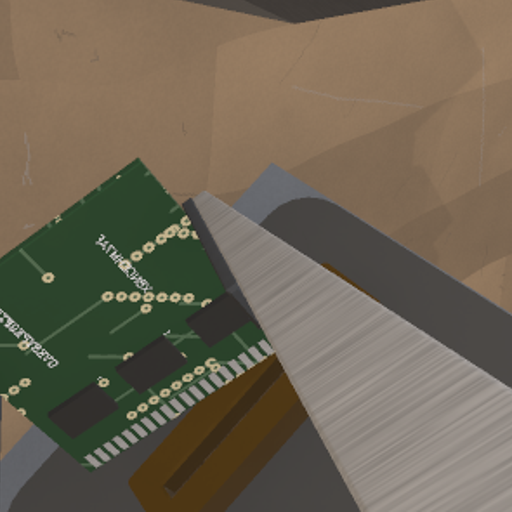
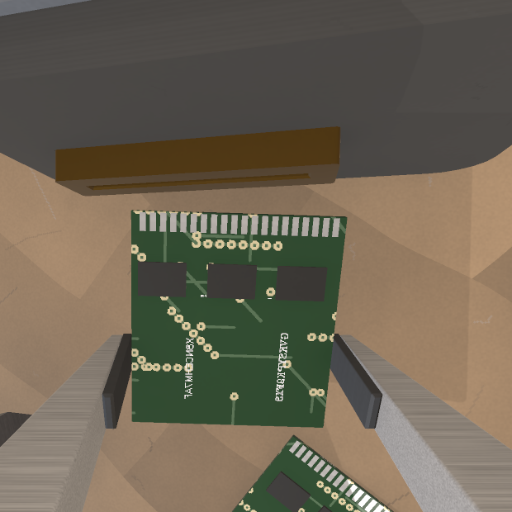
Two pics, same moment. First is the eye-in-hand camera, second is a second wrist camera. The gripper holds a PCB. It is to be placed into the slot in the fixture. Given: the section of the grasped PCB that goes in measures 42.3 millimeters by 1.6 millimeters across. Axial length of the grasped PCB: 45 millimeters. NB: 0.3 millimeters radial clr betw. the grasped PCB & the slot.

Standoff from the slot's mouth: 5 mm
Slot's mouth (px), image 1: [250, 395]
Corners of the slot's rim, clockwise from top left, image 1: [328, 297], [339, 306], [169, 496], [161, 484]
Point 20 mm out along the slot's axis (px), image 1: [195, 350]
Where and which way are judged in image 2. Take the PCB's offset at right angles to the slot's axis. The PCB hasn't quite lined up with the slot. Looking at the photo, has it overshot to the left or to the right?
It has overshot to the right.
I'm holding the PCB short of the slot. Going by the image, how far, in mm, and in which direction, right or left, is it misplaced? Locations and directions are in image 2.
9 mm, right
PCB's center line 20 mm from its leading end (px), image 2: [233, 312]
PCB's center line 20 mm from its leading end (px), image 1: [122, 338]
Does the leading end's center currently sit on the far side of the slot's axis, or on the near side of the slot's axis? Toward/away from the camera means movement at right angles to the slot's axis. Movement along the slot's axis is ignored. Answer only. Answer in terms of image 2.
Far side
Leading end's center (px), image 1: [188, 404]
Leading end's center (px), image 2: [238, 213]
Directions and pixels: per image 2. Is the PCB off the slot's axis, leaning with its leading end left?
No
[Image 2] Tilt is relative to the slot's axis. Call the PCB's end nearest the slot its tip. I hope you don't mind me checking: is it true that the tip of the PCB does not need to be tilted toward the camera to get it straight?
Yes
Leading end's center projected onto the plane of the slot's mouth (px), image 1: [203, 415]
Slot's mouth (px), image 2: [192, 182]
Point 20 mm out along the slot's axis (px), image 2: [191, 286]
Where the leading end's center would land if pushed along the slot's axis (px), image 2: [239, 185]
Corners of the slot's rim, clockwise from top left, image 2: [88, 186], [308, 174], [308, 177], [93, 189]
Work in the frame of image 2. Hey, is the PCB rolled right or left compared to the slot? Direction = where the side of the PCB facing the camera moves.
Right
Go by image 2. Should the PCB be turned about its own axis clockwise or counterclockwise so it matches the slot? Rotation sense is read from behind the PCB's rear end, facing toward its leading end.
Counterclockwise
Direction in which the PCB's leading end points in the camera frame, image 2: [0.03, -0.97, -0.24]
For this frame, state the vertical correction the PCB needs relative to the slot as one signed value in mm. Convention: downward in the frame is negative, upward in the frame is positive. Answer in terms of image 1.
+1 mm
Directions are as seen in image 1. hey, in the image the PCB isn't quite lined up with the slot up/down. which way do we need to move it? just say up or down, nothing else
up
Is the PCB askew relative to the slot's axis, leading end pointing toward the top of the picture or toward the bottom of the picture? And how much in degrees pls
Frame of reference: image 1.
11° down
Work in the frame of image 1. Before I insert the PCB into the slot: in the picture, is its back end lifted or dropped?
Lifted
